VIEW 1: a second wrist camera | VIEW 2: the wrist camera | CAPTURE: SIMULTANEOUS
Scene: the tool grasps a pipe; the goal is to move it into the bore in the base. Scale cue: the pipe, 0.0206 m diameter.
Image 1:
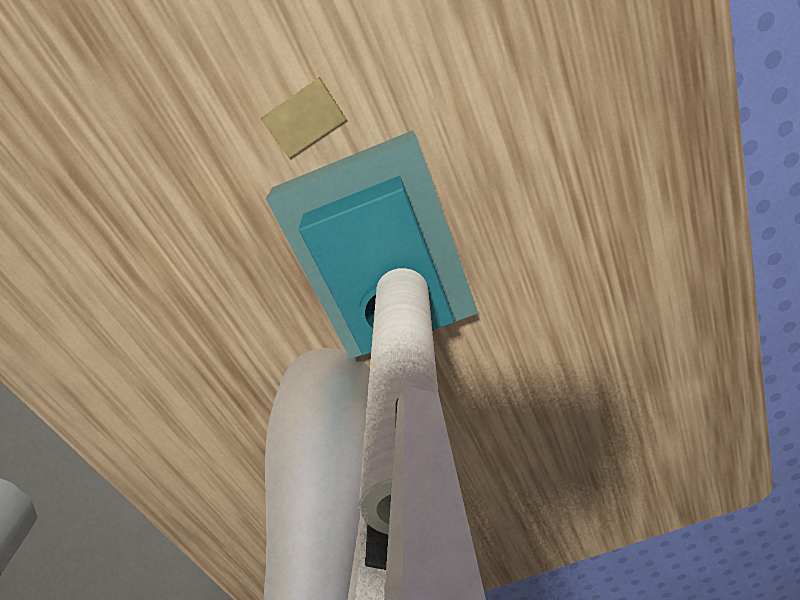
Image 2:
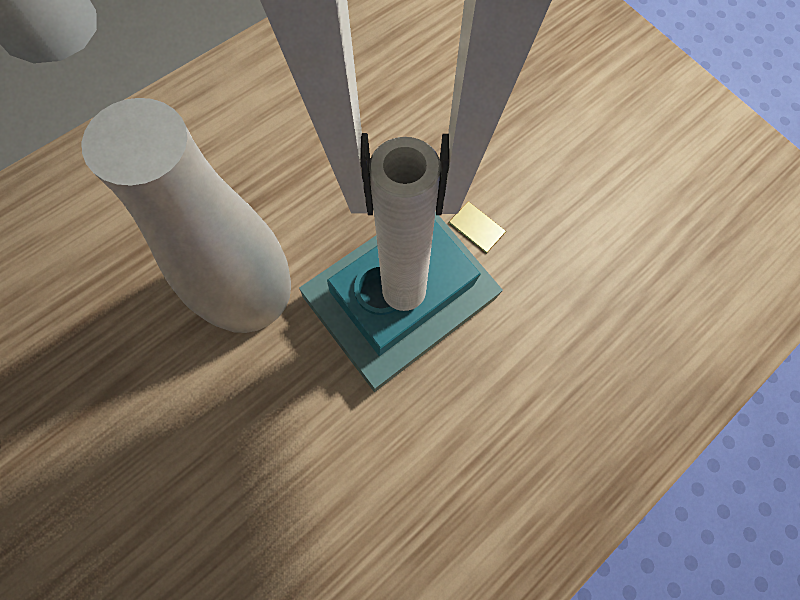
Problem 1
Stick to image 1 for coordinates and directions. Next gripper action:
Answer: Tilt the pipe's back end 4° right and 2° to the near side, pivoting on its tip. Shift the pipe 0.0058 m left and 0.0095 m to the far side. Then guide it straight in.

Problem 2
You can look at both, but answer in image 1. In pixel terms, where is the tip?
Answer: (402, 291)

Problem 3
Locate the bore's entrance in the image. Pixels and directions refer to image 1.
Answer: (390, 312)

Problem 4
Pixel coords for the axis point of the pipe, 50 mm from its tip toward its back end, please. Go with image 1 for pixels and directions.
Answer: (402, 371)

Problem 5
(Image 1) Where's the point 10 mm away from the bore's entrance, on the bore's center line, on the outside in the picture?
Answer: (391, 325)

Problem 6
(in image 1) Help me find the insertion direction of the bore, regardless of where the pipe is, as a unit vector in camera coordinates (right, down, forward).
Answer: [-0.07, -0.47, 0.88]

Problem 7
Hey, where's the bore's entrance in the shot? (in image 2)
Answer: (380, 287)

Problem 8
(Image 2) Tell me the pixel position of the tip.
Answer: (404, 290)

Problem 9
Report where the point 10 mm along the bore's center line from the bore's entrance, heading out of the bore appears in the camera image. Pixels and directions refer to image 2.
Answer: (381, 280)

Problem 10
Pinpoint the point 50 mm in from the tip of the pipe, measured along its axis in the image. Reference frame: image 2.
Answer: (404, 242)

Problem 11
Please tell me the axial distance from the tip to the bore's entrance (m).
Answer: 0.0010 m

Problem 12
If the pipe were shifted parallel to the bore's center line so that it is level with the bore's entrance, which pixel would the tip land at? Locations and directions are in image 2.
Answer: (404, 290)

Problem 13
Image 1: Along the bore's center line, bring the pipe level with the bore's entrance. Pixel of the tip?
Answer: (402, 290)

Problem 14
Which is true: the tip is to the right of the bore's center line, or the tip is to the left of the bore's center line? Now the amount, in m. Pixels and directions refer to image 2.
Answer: right, 0.0111 m

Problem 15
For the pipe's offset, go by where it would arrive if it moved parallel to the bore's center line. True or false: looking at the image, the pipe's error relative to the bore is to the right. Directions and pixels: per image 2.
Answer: True
